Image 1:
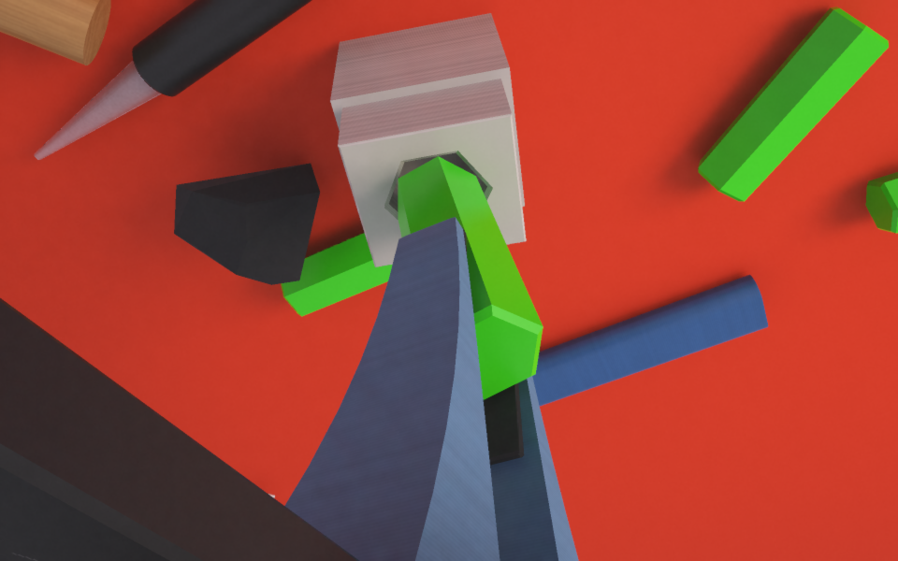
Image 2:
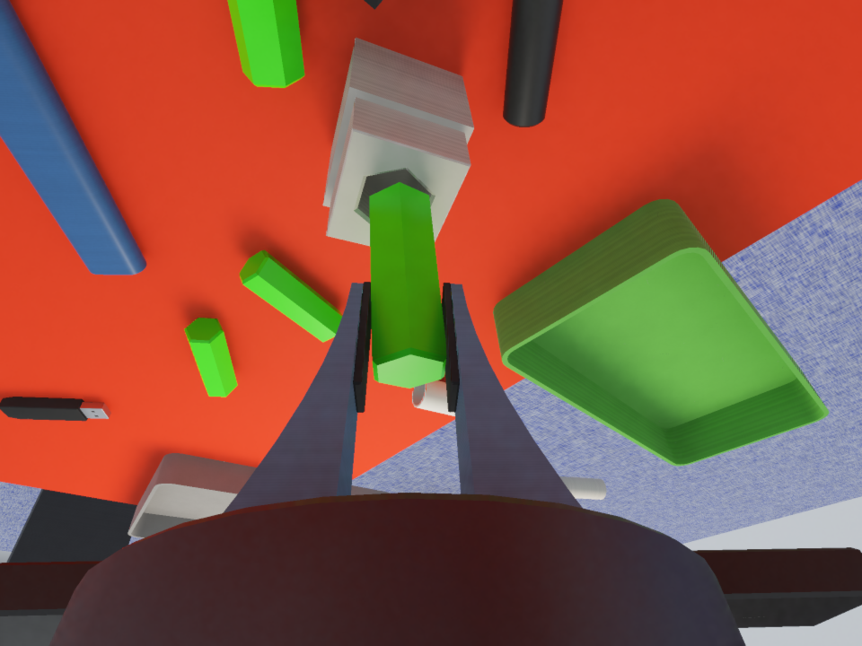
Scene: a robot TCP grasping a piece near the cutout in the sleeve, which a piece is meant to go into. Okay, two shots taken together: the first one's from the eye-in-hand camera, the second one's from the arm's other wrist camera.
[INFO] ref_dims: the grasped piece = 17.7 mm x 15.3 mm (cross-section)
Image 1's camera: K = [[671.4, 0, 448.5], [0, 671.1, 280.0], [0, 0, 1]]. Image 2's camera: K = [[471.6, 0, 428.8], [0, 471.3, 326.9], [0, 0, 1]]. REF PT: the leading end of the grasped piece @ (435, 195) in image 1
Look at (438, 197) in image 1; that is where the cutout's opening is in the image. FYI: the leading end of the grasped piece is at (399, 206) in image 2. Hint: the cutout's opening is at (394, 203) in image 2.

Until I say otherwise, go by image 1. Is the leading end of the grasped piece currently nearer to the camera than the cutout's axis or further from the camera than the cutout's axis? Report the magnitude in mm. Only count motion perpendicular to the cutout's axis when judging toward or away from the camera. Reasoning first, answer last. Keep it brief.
Image 1: leading end at (435, 195), cutout at (438, 197)
Image 2: leading end at (399, 206), cutout at (394, 203)
Let g be the gap along the axis, d the offset away from image 1's camera, and s the offset to the right in image 1
s ≈ -0.4 mm
In image 1 it looks -0.5 mm out along the axis: 0.54 g + 0.84 d = -0.5
In image 2 it looks 0.7 mm out along the axis: 0.58 g - 0.31 d + 0.75 s = 0.7
Solving: g = 1.0 mm, d = -1.3 mm
=> 1.3 mm nearer

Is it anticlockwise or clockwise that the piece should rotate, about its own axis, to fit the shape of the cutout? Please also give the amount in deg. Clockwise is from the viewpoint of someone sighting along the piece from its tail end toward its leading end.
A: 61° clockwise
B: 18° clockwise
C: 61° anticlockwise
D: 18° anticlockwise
B

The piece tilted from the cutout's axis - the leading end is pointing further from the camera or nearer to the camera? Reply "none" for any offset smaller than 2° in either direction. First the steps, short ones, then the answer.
If it were straight, the piece would be seen about 33° from end-on
It's seen about 29° from end-on
Its tail end leans 33 - 29 = 4° nearer to the camera, so its leading end points further from the camera
=> Further

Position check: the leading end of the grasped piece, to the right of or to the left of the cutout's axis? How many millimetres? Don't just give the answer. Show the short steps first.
Leading end at (435, 195), cutout at (438, 197)
Gap along the axis ≈ 1.1 mm
Pushed straight in, it lands at (435, 192)
Its miss has a component of 2.1 px to the left
Scale that way ≈ 4.97 px/mm
Offset = 2.1 / 4.97 = 0.4 mm
=> 0.4 mm left

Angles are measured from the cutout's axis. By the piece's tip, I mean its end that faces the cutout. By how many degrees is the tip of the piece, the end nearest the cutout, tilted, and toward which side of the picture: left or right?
6° to the left

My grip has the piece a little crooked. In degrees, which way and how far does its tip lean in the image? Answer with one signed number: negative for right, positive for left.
6°
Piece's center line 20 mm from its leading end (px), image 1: (452, 248)
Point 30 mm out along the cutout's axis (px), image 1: (447, 295)
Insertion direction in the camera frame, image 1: [-0.07, -0.64, 0.76]
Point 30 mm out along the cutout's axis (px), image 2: (394, 282)
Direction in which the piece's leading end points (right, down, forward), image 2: [-0.08, -0.84, 0.53]
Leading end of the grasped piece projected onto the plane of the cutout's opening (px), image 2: (399, 203)

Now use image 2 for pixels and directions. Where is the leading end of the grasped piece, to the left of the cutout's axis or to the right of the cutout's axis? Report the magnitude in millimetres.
1.3 mm right

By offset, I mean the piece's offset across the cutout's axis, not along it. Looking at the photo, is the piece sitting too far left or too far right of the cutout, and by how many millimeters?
Too far right, 1.3 mm
